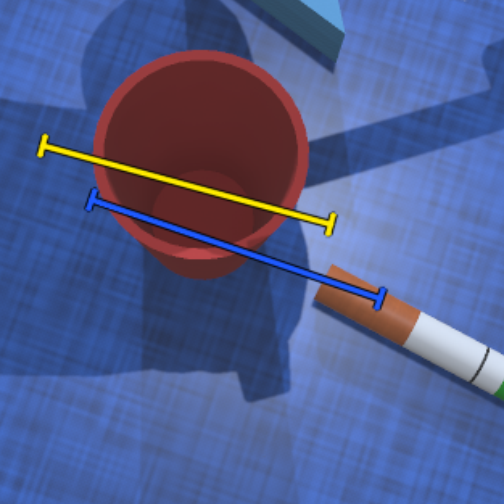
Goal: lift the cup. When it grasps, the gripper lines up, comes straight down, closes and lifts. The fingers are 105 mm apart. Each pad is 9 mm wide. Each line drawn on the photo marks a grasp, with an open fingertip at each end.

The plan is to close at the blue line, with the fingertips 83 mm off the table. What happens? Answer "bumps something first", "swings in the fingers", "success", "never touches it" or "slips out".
slips out
